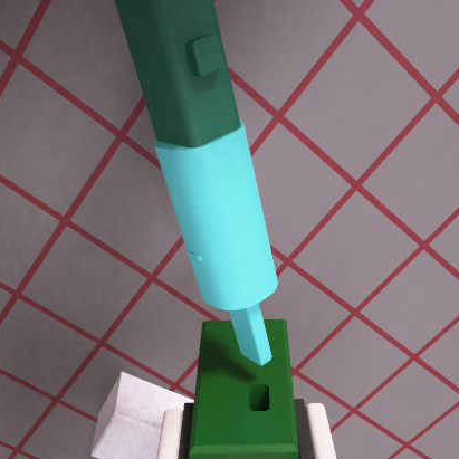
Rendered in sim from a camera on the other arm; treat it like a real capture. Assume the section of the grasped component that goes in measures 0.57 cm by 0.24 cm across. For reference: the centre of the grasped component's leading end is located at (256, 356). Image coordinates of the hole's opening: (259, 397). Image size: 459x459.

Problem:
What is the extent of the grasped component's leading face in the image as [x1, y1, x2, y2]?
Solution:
[241, 347, 271, 366]
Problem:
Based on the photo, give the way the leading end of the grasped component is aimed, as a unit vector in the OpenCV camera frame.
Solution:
[0.22, 0.76, 0.61]
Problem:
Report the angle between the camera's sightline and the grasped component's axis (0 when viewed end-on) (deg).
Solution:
55
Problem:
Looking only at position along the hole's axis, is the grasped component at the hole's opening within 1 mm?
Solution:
no
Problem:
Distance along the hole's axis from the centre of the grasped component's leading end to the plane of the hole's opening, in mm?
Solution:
5.0 mm
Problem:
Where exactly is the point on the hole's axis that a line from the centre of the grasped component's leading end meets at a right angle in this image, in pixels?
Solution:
(258, 372)
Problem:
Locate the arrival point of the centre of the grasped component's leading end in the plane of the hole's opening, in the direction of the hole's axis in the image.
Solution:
(257, 381)
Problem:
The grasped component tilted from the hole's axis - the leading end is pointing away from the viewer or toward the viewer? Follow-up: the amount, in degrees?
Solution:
0°
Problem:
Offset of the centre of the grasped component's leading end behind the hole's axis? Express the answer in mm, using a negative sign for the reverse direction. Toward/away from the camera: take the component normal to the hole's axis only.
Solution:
3.9
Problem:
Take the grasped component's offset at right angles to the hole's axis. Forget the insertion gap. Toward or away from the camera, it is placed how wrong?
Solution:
Too far away from the camera
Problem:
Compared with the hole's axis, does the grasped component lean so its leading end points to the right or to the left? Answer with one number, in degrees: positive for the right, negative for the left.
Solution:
11
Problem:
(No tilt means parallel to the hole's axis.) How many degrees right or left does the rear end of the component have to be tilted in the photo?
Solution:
11° right.
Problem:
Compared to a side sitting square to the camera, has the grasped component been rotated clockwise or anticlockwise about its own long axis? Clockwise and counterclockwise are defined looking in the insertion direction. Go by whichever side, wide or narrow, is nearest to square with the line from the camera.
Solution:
anticlockwise
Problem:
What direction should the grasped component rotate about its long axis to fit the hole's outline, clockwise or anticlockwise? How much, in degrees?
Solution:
38° clockwise
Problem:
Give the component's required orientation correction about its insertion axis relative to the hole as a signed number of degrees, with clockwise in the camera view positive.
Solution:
38°
